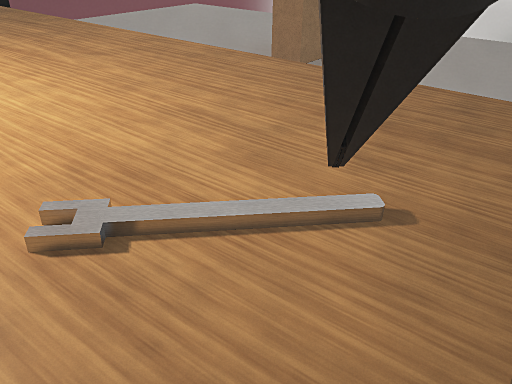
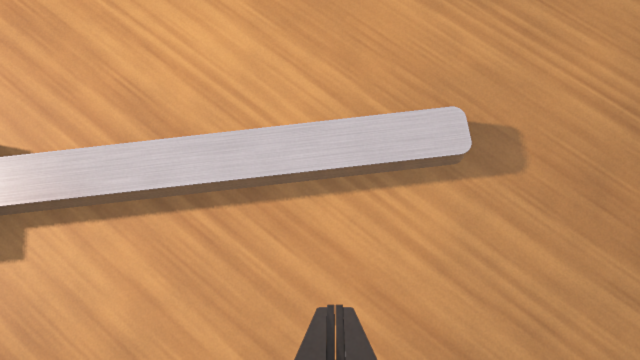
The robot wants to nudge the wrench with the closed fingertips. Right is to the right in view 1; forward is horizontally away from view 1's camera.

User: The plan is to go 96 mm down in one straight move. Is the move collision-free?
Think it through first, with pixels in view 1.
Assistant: Path of the gripper's tip: (334, 160) to (320, 297)
Height above the table: 81 mm to -15 mm
After 80 mm, a finger hits the table at (324, 283).
Answer: No
